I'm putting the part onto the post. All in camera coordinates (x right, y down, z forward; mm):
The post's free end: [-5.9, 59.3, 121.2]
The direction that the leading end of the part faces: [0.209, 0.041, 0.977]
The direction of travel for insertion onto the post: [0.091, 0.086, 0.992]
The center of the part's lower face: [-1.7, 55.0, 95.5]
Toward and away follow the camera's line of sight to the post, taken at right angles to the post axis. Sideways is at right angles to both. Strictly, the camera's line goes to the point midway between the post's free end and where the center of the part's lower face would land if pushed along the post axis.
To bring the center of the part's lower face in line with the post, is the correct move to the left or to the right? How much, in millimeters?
5.8 mm left
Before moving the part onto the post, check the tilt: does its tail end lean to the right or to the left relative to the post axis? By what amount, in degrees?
6° left
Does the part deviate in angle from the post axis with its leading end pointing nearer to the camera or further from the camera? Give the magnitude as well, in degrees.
4° nearer
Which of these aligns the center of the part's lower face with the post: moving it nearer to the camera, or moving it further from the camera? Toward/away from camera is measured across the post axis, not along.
further
